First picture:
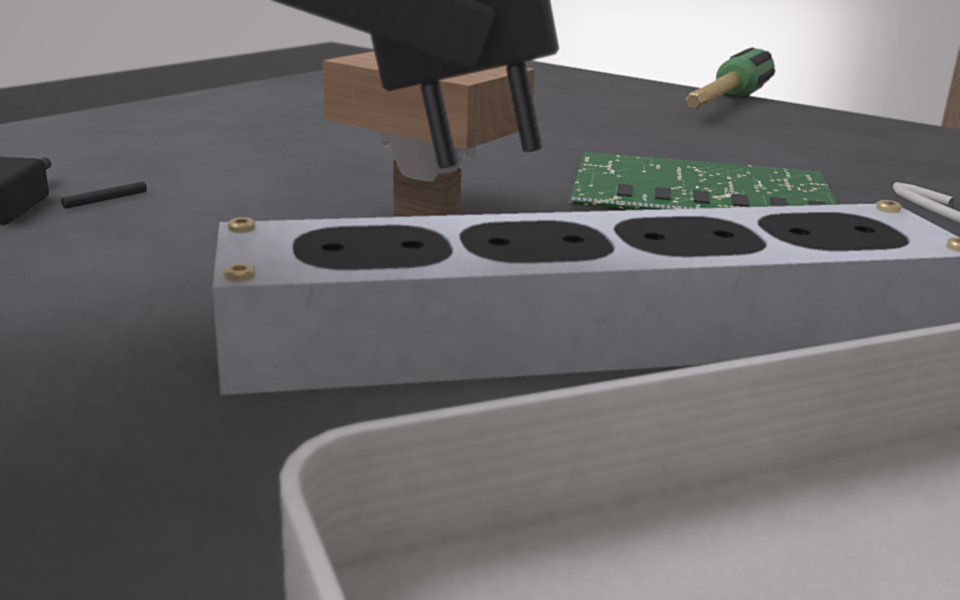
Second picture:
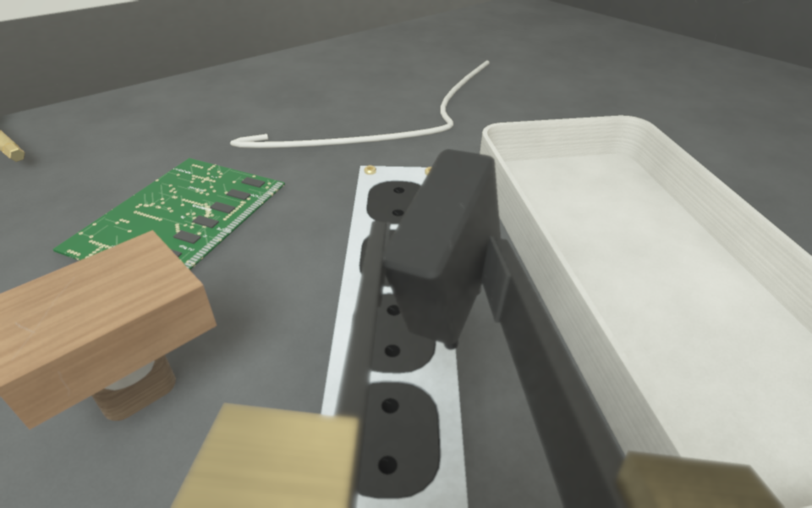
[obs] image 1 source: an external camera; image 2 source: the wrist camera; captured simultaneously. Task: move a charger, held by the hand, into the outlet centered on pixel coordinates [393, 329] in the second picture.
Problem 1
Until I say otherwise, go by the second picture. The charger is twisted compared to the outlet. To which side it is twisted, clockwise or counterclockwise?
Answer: Clockwise
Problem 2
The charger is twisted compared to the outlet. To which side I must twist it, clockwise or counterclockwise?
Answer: Counterclockwise
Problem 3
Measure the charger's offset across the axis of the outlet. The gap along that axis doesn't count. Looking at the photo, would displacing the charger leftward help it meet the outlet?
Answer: Yes
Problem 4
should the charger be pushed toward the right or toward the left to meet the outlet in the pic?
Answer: toward the left
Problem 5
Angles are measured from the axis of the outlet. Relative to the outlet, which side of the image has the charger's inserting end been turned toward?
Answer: Right
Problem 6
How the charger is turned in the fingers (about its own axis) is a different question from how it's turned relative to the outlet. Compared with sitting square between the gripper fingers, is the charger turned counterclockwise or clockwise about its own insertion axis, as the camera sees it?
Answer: Clockwise
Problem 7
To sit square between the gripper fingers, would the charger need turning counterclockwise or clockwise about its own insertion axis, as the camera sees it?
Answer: Counterclockwise
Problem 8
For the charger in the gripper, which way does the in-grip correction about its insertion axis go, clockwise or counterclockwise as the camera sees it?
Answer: counterclockwise
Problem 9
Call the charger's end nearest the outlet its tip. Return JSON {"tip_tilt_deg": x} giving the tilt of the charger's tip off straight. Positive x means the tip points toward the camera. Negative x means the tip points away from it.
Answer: {"tip_tilt_deg": -13}
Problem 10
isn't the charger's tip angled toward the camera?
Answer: no
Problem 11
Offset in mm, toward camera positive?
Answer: 16.2 mm
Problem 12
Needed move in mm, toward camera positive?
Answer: -16.2 mm
